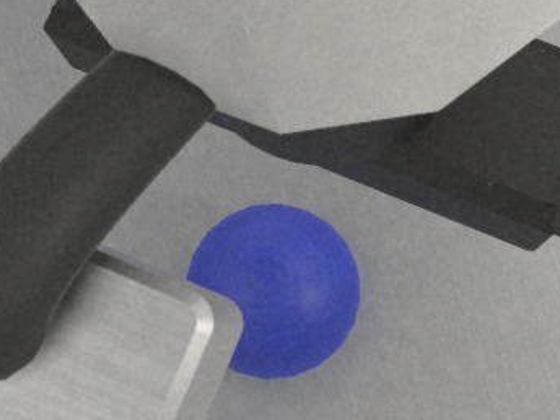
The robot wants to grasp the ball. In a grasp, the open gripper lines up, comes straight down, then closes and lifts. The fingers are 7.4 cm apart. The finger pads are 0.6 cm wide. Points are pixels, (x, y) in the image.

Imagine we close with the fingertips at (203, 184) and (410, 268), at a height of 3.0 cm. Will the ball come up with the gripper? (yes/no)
no
